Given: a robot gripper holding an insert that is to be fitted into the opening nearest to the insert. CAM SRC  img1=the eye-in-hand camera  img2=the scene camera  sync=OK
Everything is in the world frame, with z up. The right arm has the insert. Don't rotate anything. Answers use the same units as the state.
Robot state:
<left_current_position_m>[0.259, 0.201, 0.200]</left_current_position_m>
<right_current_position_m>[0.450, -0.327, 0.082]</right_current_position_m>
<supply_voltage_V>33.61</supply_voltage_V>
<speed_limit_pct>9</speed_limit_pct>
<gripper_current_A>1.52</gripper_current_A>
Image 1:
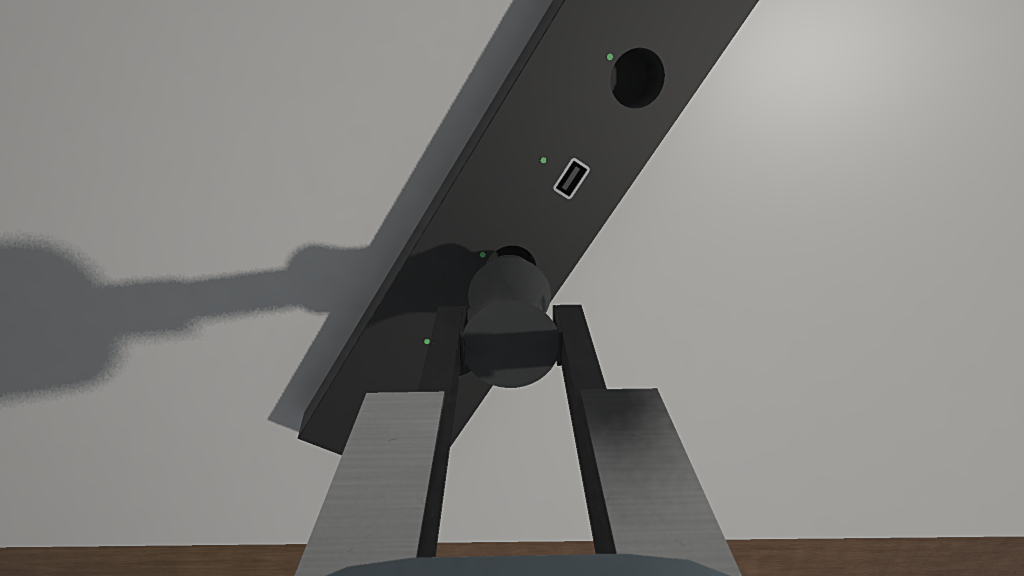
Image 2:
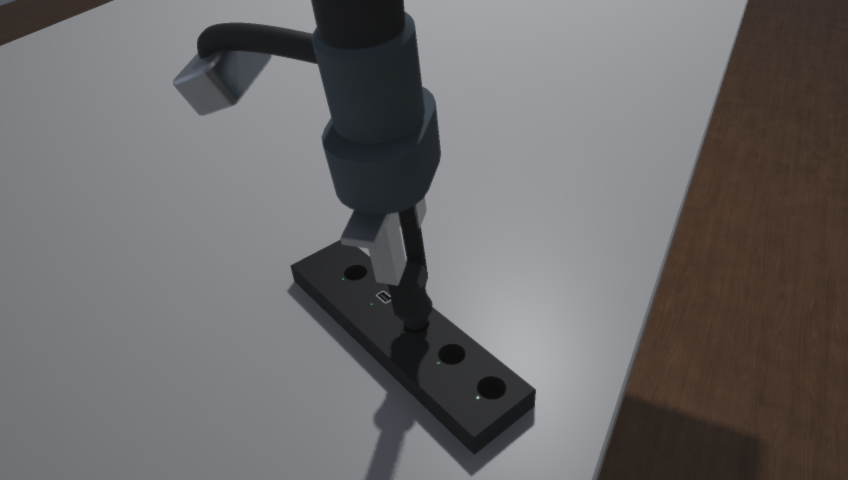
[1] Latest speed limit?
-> 9%
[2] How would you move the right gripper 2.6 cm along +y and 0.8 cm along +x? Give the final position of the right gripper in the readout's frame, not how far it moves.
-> [0.458, -0.301, 0.082]
